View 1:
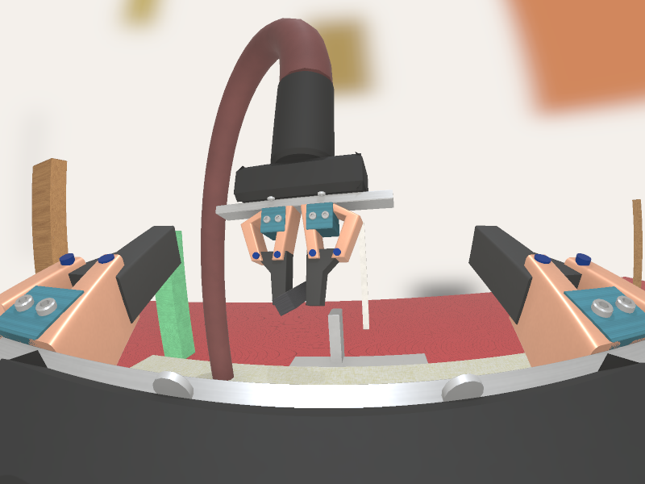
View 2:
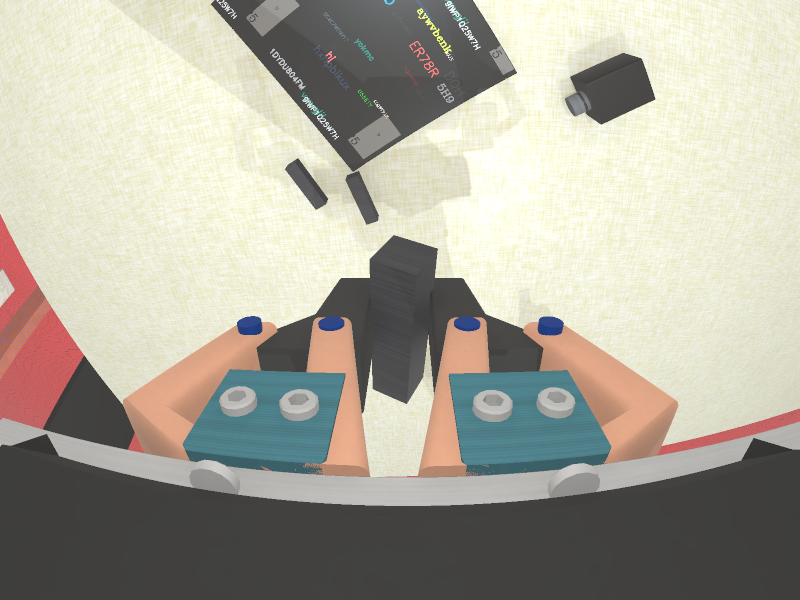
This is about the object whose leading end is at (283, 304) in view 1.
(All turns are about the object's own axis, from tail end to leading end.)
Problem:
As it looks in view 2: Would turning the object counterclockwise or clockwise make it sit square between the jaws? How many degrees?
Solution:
Counterclockwise, 26°
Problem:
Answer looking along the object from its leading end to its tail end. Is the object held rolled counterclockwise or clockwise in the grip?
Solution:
Counterclockwise
